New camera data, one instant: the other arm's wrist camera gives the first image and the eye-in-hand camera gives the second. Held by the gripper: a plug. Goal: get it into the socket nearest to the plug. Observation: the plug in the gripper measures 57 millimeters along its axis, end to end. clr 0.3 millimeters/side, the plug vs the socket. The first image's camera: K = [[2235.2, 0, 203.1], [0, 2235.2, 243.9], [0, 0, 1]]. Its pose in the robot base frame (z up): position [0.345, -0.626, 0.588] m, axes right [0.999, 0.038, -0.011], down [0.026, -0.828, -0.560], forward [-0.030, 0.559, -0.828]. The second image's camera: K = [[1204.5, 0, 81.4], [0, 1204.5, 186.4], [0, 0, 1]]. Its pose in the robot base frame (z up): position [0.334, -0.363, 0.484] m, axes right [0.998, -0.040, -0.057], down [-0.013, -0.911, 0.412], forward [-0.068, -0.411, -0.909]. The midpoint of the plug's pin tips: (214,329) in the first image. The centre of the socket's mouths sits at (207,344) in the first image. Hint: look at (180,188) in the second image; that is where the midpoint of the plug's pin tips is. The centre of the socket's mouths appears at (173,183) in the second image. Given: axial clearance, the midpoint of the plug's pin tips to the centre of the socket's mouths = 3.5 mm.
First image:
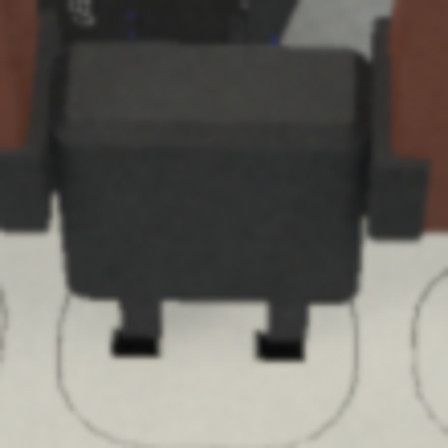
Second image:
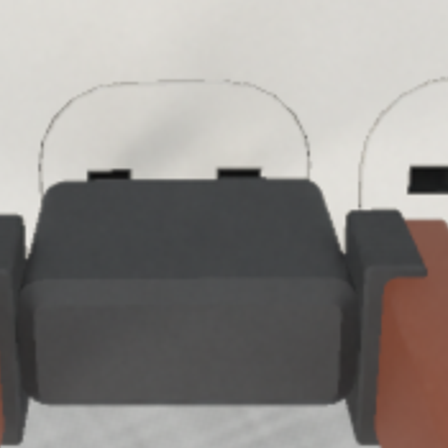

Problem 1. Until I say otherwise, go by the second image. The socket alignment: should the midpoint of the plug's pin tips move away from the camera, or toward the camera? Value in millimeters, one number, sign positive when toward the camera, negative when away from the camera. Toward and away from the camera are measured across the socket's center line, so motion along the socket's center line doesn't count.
-0.6
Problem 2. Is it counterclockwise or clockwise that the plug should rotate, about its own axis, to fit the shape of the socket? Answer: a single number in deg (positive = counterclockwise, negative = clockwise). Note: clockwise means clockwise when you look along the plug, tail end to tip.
0
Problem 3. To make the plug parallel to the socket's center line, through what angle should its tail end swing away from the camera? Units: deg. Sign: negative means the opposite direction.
3
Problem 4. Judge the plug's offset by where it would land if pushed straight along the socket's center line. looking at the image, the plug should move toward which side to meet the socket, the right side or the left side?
the left side
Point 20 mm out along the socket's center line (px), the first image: (206,272)
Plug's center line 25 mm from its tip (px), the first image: (213,229)
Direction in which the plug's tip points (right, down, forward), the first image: [0.01, 0.61, 0.80]
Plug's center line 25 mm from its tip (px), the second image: (182,249)
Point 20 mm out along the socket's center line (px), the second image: (175,235)
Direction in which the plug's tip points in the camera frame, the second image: [0.06, -0.36, 0.93]
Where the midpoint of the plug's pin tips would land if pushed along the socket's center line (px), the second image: (180,180)
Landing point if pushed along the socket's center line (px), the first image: (215,341)
